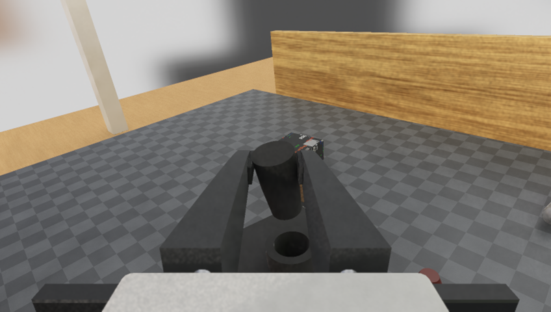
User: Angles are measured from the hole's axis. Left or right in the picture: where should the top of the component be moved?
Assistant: Right
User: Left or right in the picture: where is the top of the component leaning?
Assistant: Left
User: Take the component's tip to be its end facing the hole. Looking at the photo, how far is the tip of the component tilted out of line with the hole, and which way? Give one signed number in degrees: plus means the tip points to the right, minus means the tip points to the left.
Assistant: 6°
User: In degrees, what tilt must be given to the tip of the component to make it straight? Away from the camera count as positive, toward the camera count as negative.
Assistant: -6°
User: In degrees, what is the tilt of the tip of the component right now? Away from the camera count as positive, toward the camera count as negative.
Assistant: +6°
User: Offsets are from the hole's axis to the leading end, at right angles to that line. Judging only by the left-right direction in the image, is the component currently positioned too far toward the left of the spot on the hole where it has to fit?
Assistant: Yes
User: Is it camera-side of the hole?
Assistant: No.
